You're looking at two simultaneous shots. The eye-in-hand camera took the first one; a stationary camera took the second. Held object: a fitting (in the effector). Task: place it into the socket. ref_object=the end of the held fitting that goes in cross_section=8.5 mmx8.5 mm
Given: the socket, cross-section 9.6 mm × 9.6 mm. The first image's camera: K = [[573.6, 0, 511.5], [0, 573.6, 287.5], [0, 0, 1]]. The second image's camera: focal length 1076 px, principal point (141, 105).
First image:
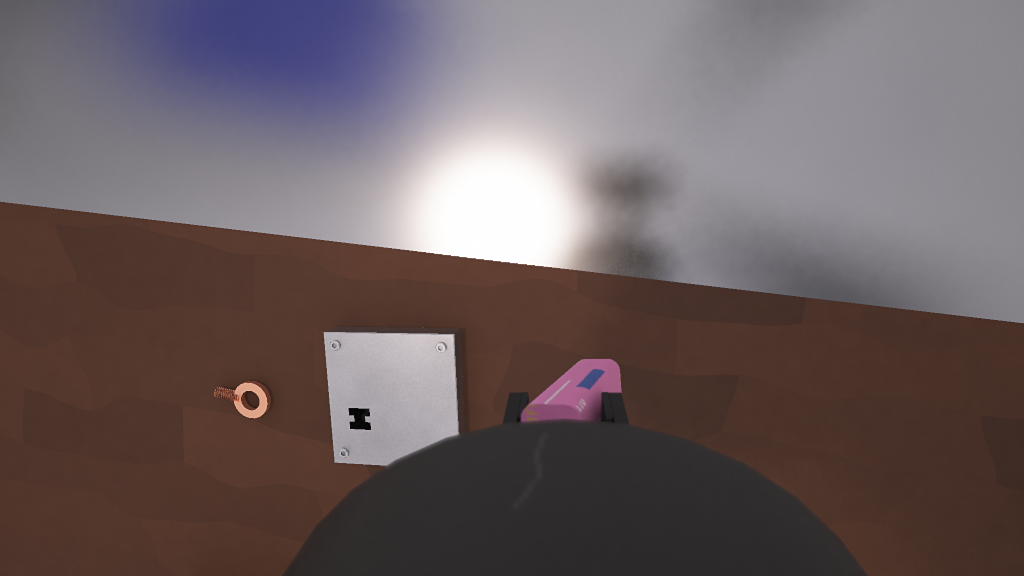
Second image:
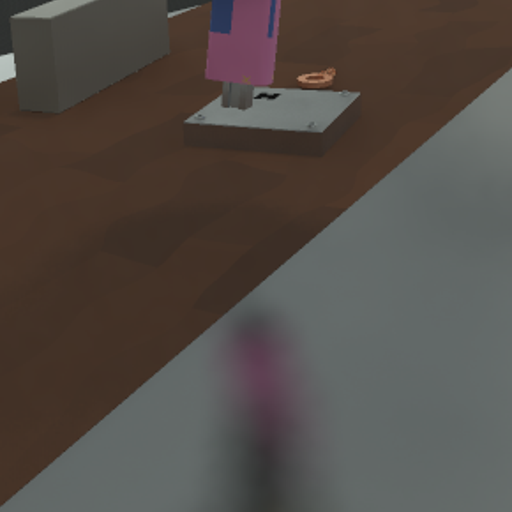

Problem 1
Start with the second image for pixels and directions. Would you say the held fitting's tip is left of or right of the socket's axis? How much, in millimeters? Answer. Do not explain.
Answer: 11.9 mm left
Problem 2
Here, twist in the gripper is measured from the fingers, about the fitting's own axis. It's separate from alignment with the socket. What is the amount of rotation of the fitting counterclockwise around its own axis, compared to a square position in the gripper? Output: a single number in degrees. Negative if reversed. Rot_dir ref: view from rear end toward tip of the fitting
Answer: 3
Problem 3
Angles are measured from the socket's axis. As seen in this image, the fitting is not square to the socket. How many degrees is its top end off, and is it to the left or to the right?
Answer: 8 degrees, to the right
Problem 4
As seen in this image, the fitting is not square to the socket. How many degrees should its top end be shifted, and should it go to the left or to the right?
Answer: 8 degrees, to the left
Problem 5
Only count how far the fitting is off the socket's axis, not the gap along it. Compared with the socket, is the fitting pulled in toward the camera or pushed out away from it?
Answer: Pulled in
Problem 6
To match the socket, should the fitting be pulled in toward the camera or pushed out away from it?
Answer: Pushed out
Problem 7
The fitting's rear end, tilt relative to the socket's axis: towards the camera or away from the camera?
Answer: Away
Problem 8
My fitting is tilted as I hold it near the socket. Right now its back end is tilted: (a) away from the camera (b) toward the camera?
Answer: a
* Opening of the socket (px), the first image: (359, 418)
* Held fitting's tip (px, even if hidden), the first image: (603, 384)
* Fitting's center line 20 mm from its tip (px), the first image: (591, 399)
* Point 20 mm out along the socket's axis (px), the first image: (337, 438)
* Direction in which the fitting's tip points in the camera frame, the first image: [0.34, -0.08, 0.94]
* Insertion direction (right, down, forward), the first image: [0.17, -0.17, 0.97]
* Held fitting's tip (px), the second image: (236, 107)
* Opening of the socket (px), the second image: (267, 96)
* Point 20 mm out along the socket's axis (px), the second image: (265, 52)
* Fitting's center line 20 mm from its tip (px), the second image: (242, 48)
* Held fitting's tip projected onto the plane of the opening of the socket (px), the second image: (240, 182)
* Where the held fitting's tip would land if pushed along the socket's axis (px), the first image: (605, 361)
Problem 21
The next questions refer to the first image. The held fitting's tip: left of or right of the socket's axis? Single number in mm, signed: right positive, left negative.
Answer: 103.4
